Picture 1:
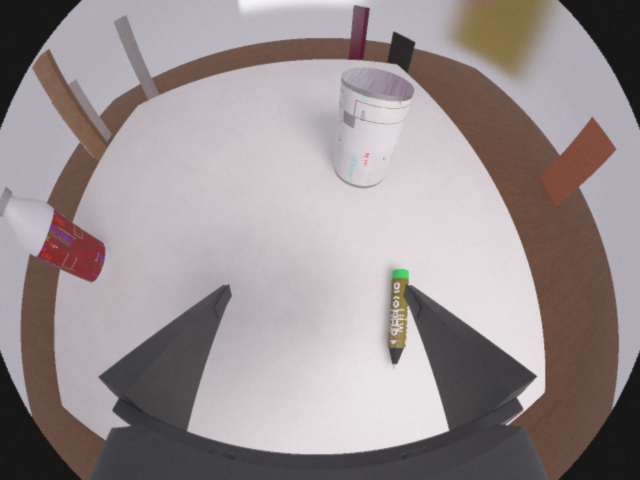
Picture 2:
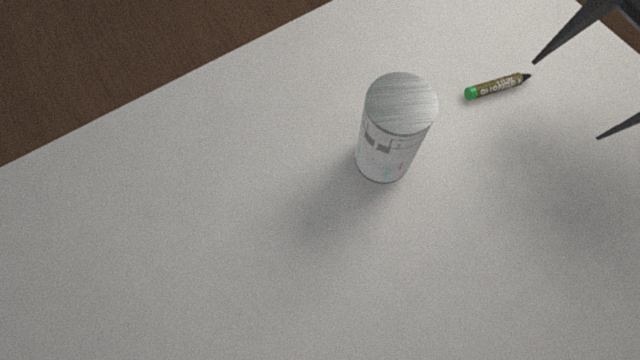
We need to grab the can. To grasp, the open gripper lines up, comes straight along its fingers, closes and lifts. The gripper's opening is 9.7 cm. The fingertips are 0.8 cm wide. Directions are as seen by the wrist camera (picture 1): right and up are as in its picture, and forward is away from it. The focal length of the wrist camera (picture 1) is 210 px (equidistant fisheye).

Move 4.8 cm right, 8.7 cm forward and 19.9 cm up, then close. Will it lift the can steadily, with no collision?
Yes

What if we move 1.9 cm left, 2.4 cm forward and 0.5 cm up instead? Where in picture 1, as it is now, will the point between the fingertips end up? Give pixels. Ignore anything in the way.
(288, 275)

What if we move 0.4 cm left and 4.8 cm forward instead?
(313, 277)
